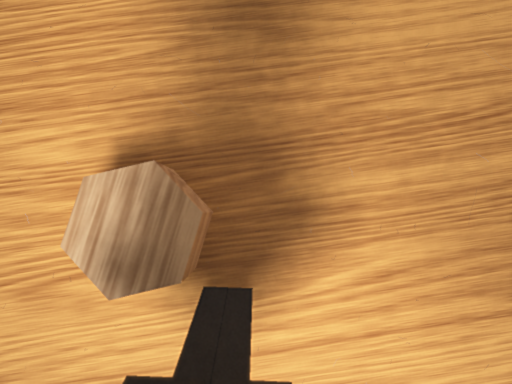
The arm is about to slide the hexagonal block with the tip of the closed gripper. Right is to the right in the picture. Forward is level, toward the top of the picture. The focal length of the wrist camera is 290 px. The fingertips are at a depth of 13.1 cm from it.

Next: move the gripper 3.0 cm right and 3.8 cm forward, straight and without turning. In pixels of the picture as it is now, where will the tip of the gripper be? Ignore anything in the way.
(293, 220)

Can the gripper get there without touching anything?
Yes.

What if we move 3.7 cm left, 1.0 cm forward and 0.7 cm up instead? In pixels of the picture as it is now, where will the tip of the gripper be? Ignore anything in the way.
(141, 284)
